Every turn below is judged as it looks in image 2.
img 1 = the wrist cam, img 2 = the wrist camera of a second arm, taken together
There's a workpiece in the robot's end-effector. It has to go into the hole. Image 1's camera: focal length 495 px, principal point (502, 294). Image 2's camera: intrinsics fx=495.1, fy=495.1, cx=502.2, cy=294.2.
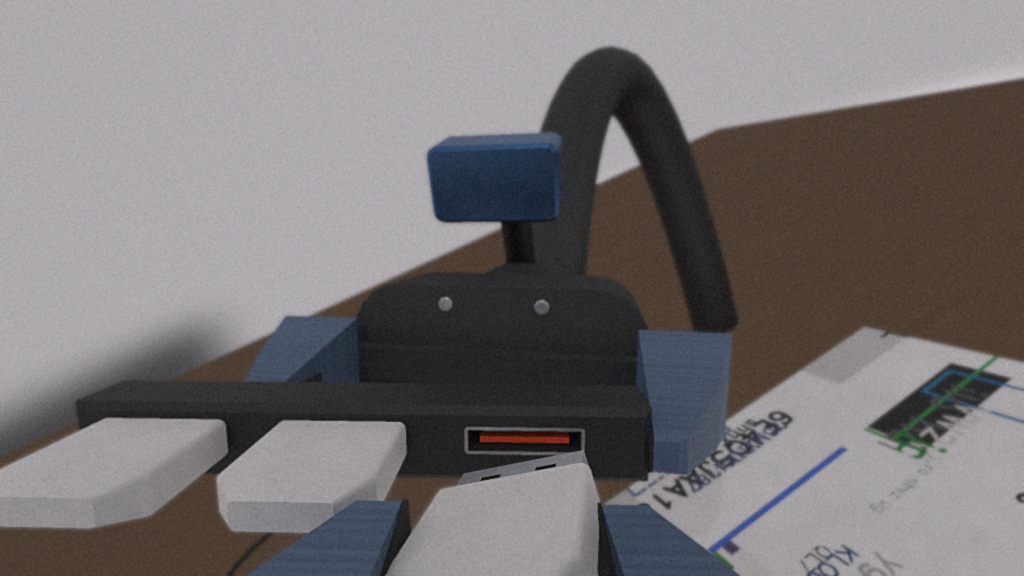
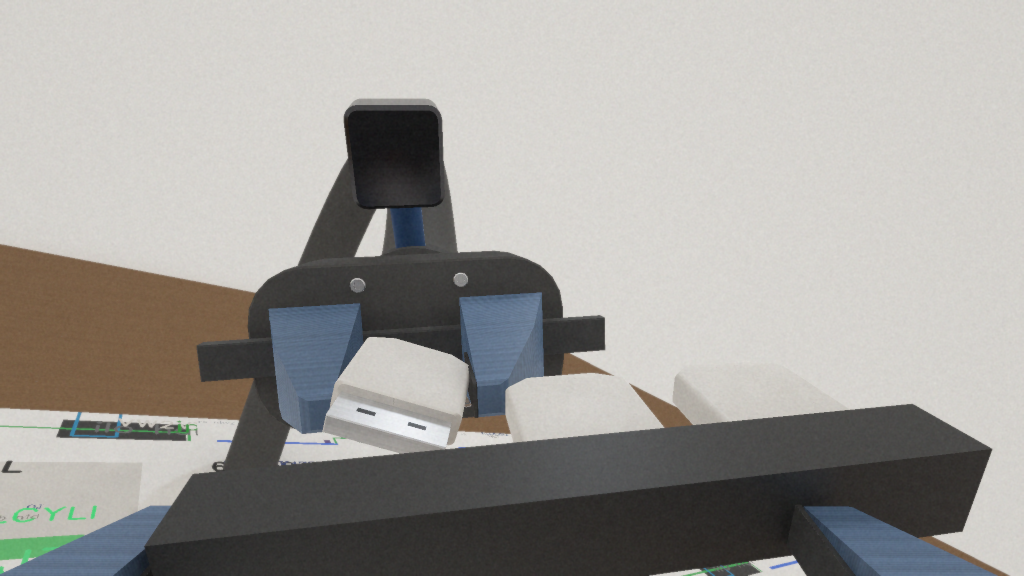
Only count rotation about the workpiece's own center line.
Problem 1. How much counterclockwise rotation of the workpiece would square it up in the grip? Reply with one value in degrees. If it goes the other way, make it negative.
+17.6
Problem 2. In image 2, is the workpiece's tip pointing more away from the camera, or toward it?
toward
